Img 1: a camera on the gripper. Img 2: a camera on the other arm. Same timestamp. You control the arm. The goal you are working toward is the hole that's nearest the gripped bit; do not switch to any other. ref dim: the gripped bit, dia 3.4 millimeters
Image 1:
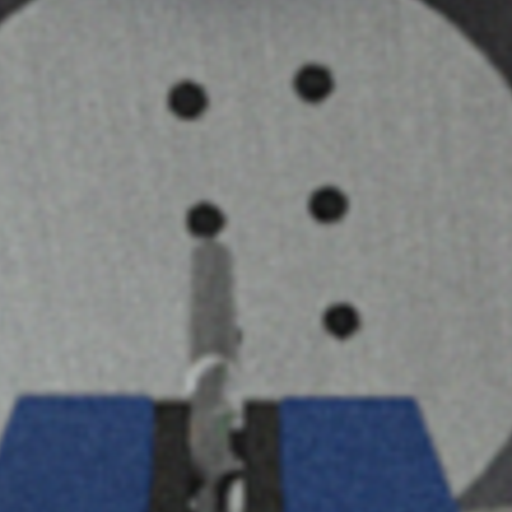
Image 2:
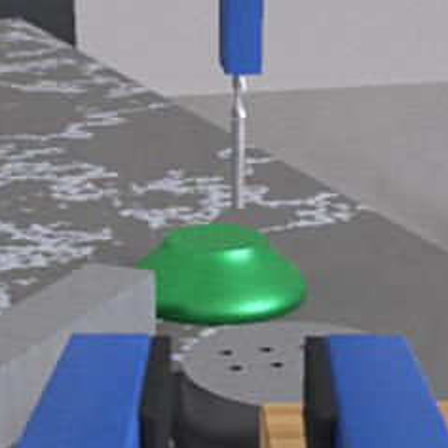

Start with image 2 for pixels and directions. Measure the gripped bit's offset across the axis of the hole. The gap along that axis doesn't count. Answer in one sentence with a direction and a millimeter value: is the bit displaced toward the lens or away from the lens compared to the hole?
It is displaced 2.7 mm away from the lens.
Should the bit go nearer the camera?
Yes
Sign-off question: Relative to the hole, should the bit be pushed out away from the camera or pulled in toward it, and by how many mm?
In toward the camera, 2.7 mm
